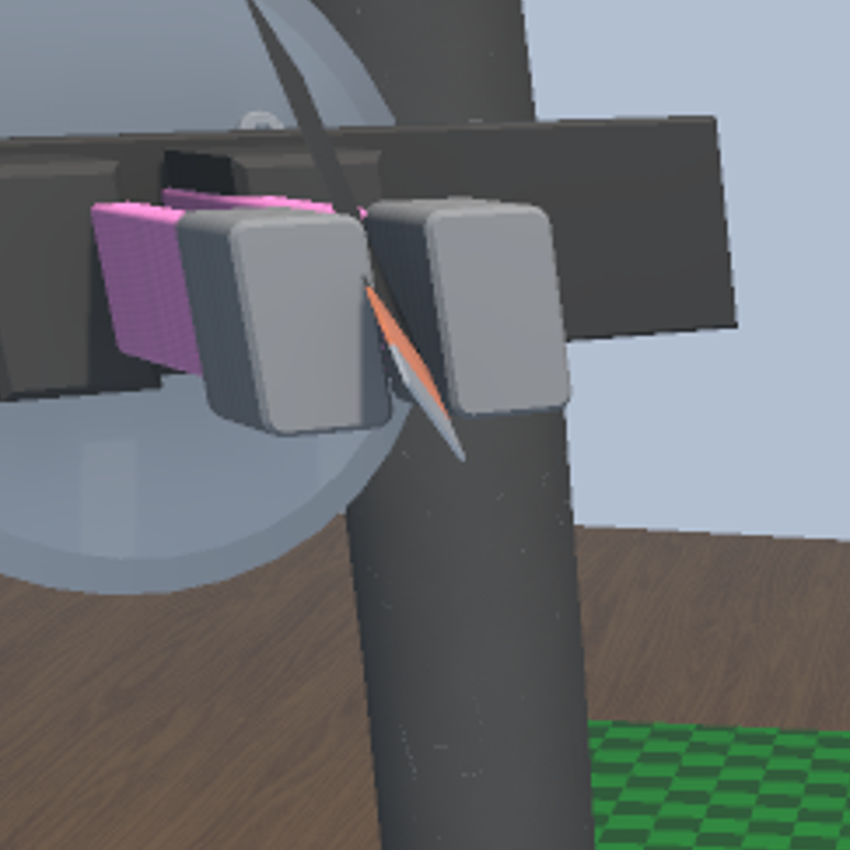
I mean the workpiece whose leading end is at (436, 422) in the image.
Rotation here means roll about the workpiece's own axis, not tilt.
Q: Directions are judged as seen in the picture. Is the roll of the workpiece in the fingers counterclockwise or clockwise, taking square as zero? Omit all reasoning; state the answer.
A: counterclockwise

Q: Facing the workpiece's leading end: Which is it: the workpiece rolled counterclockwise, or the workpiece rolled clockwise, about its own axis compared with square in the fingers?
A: counterclockwise

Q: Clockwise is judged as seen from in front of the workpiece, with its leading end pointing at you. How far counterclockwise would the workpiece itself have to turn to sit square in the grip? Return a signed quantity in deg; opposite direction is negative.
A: -32
